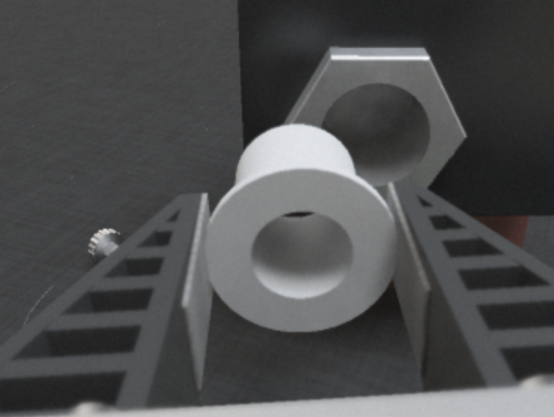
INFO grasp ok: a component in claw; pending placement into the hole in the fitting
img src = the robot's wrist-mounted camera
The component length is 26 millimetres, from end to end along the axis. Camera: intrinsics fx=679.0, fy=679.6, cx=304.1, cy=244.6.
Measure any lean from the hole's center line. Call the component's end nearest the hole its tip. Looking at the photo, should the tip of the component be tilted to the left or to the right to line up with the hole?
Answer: To the right.
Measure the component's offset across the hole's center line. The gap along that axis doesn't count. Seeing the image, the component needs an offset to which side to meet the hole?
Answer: The right
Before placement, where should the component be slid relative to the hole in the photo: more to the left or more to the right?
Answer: It should be slid more to the right.
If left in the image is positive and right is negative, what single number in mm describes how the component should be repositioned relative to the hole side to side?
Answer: -16.5 mm
